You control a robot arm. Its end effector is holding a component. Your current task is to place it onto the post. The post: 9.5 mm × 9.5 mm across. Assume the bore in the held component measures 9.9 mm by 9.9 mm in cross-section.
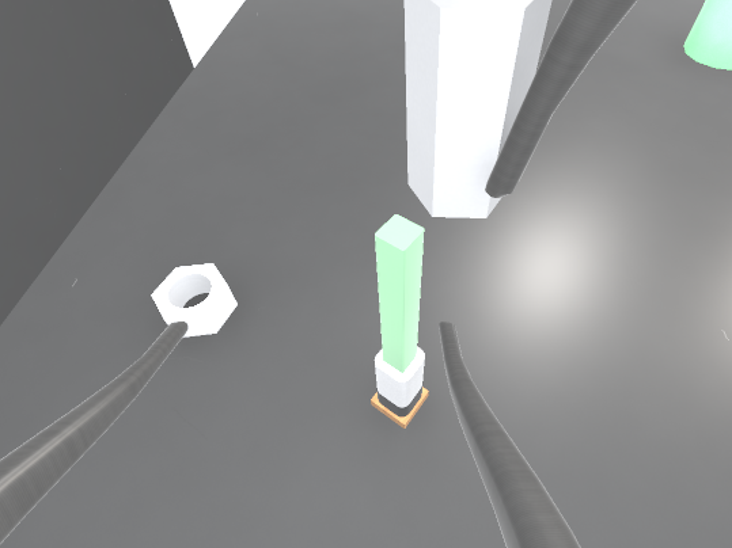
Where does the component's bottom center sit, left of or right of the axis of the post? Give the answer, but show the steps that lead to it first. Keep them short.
Bottom at (458, 186), post at (399, 231)
Gap along the axis ≈ 16.5 mm
Pushed straight on, it lands at (451, 235)
Its miss has a component of 52.4 px right
Scale that way ≈ 3.92 px/mm
Offset = 52.4 / 3.92 = 13.4 mm
Answer: Right
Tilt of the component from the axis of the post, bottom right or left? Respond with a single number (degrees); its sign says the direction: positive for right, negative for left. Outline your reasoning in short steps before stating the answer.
Bottom at (458, 186)
30 mm back along its center line: (471, 58)
If it were straight, that would be at (475, 56)
The difference has a component of 4.6 px left
At about 5.8 px/mm, that's 4.6 / 5.8 = 0.8 mm
Its upper end leans asin(0.8 / 30) = 2° that way, so its bottom points right
Answer: 2
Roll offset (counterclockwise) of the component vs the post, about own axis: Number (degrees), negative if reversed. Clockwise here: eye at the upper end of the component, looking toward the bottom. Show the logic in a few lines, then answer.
Across its bottom, its midline runs from (421, 170) to (498, 203)
Matched to the post, that would run from (422, 169) to (497, 204)
So it's rolled about 2° counterclockwise
Answer: 2
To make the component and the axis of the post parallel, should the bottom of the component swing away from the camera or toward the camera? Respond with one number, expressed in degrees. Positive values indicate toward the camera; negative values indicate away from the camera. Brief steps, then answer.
Bottom at (458, 186)
30 mm back along its center line: (471, 58)
If it were straight, that would be at (475, 56)
The difference has a component of 2.9 px toward the camera
At about 2.83 px/mm, that's 2.9 / 2.83 = 1.0 mm
Its upper end leans asin(1.0 / 30) = 2° that way, so its bottom points away from the camera
Answer: 2
